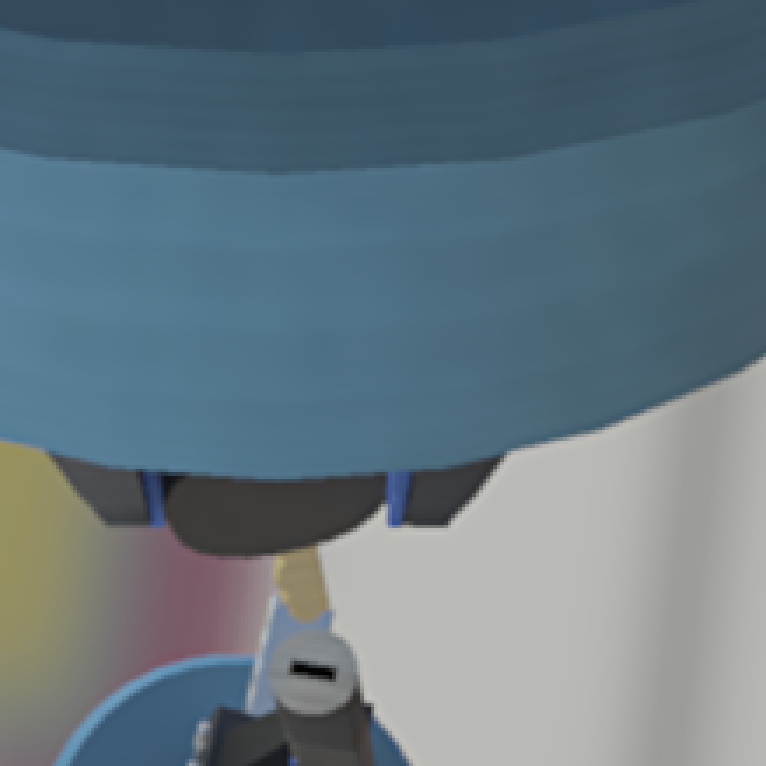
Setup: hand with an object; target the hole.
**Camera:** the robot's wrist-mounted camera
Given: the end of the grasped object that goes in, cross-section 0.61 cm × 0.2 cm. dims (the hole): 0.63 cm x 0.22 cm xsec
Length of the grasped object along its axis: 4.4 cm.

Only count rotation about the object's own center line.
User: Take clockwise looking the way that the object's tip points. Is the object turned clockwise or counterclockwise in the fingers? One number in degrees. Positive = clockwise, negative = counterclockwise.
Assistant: -10
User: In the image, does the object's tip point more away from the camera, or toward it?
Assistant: Away
